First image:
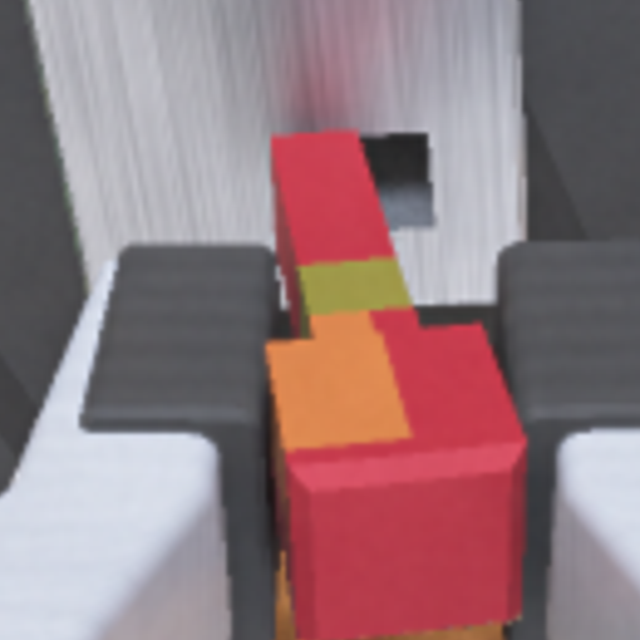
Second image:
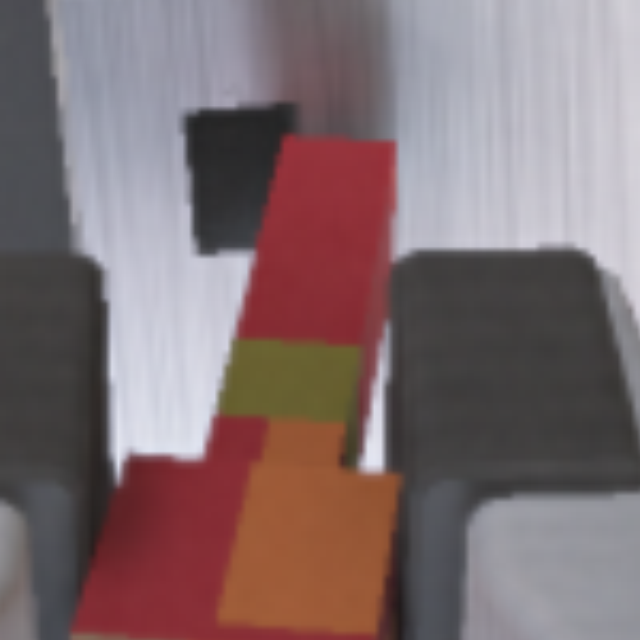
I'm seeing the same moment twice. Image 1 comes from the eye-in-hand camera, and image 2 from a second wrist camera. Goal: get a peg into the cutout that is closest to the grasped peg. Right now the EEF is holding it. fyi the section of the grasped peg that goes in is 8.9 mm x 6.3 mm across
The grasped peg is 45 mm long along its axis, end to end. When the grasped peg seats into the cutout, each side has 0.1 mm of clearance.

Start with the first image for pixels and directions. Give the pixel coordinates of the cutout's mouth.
(388, 183)

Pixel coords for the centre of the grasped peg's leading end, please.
(314, 183)

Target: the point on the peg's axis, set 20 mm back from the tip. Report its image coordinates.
(349, 322)

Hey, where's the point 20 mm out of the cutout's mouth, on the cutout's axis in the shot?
(377, 364)

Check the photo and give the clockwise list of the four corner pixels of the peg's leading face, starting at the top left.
(275, 138), (349, 132), (352, 228), (279, 234)

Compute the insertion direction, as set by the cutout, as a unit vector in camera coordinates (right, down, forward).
[0.05, -0.48, 0.87]

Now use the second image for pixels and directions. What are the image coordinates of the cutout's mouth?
(245, 180)

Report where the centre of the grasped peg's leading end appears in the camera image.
(341, 200)

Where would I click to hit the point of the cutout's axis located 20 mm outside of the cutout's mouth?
(261, 331)

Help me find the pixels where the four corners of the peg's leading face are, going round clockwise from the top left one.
(293, 138), (389, 143), (387, 260), (294, 254)

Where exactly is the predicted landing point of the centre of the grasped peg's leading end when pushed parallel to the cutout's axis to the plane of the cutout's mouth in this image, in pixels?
(339, 191)

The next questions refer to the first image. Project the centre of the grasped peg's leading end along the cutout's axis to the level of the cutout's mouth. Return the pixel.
(315, 172)

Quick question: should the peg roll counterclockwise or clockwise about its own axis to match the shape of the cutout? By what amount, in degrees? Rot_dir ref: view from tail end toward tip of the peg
3.8 degrees counterclockwise

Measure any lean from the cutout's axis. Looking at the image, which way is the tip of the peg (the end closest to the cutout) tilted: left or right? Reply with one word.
left

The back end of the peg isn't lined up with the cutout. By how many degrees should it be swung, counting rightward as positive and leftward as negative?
-9.8°

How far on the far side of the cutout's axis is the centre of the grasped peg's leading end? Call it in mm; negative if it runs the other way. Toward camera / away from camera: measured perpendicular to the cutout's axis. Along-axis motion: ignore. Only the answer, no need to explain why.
-0.4

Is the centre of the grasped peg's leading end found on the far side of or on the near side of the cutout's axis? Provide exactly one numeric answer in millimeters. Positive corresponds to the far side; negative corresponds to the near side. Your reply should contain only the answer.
-0.4

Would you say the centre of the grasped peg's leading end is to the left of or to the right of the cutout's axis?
Left

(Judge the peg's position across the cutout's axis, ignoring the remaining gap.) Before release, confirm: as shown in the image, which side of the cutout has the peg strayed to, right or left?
Left

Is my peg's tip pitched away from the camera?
Yes.

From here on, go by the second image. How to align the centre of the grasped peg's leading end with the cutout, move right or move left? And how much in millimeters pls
5.3 mm left

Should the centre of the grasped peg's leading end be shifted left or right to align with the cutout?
Left

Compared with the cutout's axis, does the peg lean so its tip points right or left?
Right

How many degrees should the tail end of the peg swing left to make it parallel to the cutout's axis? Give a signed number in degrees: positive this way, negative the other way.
-12.0
